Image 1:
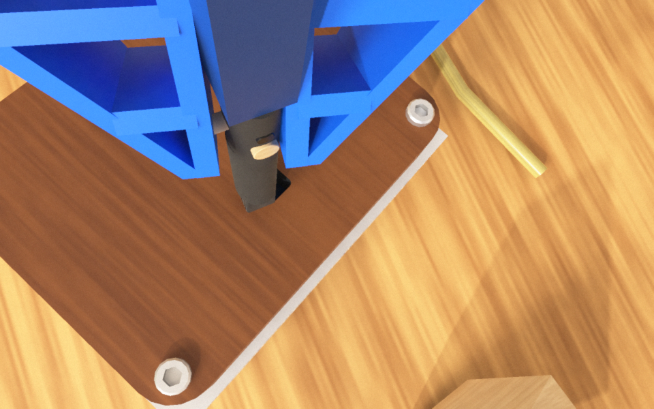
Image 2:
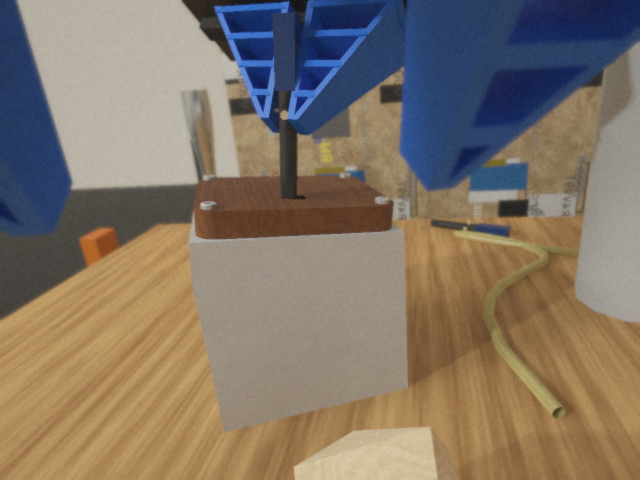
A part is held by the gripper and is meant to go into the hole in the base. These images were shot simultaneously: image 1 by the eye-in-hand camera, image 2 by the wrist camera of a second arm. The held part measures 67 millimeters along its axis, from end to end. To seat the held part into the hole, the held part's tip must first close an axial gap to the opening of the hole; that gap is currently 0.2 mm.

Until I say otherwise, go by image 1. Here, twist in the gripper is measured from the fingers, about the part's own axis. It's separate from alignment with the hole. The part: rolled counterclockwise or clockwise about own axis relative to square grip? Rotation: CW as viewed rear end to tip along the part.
counterclockwise

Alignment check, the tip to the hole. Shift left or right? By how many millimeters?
2.4 mm right

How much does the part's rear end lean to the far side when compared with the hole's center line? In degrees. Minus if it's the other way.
-1

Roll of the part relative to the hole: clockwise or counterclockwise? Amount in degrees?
24° clockwise

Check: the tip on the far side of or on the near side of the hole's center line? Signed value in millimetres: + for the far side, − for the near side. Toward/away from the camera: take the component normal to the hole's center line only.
-2.5

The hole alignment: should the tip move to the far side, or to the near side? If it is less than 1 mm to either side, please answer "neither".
far side
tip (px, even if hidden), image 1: (256, 195)
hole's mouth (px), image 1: (269, 183)
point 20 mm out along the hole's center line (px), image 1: (271, 139)
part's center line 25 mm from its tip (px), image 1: (252, 141)
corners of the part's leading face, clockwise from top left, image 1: (238, 188), (263, 178), (273, 202), (248, 212)
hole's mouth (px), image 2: (297, 197)
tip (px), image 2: (289, 197)
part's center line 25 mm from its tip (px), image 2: (288, 134)
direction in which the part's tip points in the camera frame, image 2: [-0.01, 0.94, 0.33]
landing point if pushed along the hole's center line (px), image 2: (289, 197)
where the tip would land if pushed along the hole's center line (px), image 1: (256, 195)
